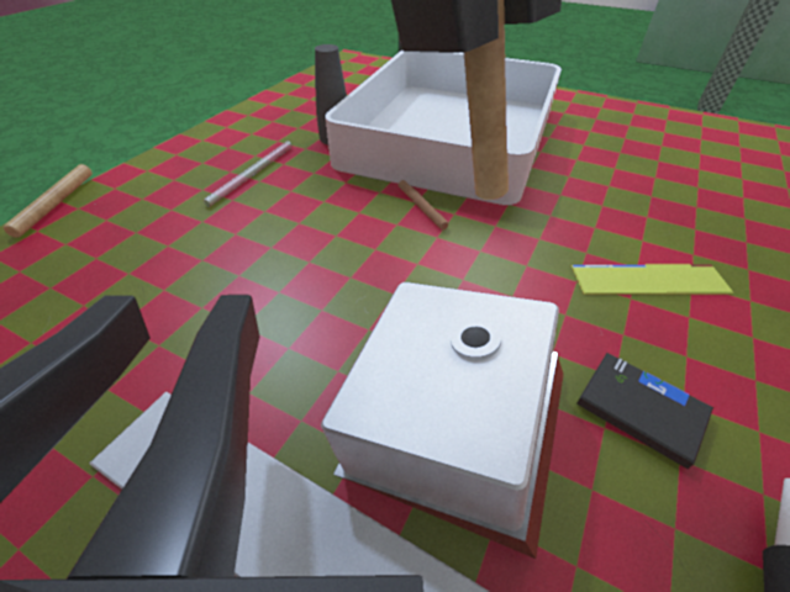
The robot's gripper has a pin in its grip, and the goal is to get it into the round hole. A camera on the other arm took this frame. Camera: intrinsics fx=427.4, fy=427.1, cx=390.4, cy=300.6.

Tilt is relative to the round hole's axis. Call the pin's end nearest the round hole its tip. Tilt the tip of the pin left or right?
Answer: Left

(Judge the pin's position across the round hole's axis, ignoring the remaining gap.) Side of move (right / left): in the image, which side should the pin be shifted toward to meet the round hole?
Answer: Left

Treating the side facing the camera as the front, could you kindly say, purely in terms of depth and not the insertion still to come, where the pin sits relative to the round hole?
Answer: Behind it

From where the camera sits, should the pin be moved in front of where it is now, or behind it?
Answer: in front
